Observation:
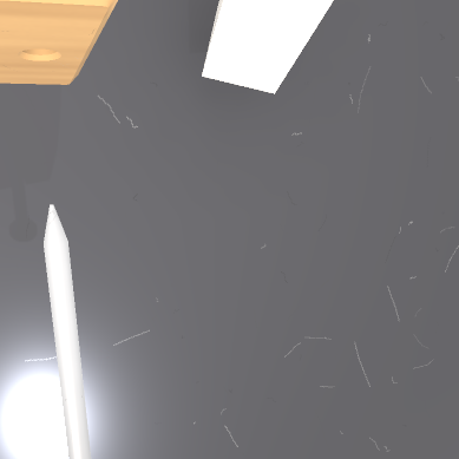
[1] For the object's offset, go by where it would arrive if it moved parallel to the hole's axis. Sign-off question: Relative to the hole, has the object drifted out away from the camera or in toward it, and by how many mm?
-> Out away from the camera, 2 mm

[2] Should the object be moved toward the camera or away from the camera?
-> toward the camera

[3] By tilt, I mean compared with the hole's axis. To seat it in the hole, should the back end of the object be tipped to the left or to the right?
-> left

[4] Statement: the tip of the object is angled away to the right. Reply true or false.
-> false
